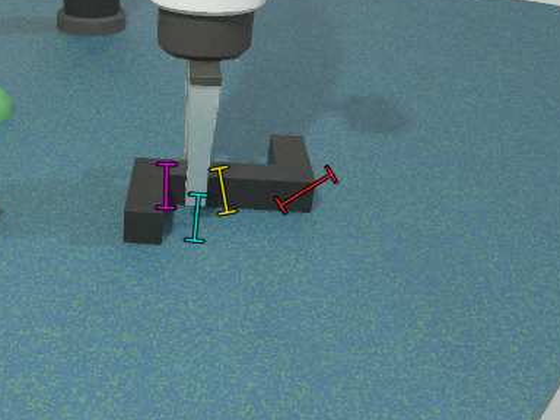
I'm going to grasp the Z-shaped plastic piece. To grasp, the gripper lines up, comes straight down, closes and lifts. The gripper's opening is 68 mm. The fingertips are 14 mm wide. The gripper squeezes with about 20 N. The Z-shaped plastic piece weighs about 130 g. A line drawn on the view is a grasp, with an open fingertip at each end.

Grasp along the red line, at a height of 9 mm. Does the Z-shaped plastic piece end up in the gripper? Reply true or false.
false
